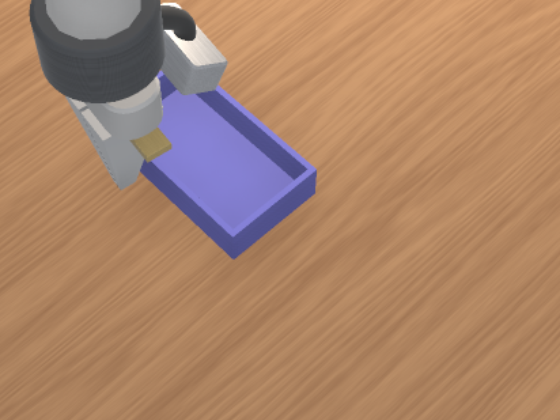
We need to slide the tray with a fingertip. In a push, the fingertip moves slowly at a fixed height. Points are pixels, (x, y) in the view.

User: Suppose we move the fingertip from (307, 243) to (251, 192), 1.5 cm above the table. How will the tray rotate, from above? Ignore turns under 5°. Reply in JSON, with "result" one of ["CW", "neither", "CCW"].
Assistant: {"result": "neither"}
